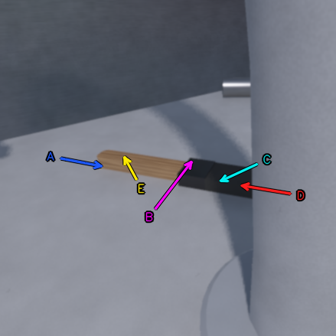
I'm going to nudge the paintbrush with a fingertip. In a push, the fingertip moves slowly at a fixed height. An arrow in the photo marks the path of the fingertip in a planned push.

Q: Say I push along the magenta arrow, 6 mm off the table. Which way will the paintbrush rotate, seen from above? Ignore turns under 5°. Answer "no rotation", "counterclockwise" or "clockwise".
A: counterclockwise
